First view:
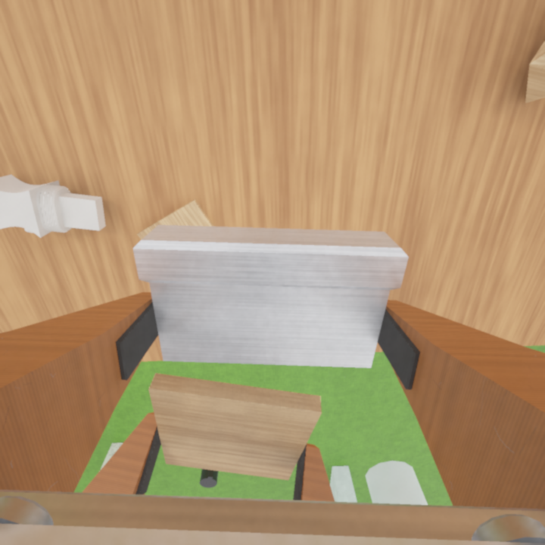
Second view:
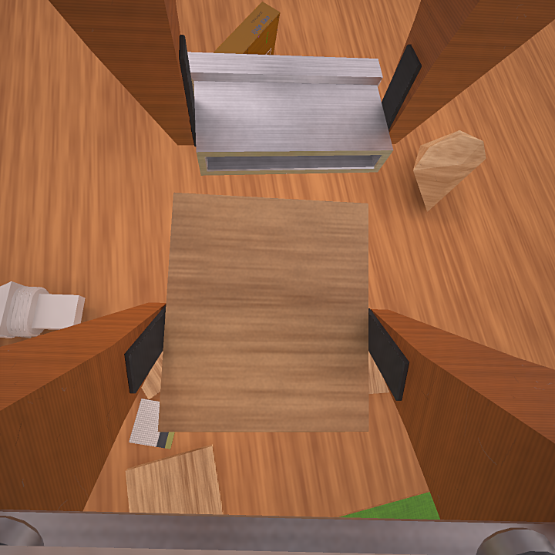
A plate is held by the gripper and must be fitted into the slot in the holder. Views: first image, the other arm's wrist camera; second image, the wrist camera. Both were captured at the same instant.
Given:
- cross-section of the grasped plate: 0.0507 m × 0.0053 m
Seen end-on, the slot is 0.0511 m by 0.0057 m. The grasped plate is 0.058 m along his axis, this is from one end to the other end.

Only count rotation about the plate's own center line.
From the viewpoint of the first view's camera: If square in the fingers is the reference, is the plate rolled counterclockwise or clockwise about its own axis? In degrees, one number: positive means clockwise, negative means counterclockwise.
-4
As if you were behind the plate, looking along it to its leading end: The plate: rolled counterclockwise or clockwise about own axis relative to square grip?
Clockwise
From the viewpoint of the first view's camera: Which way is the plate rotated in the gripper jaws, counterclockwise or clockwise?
Counterclockwise
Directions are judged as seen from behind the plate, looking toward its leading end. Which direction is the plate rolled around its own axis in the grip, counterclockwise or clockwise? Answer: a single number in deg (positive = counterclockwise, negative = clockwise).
-4
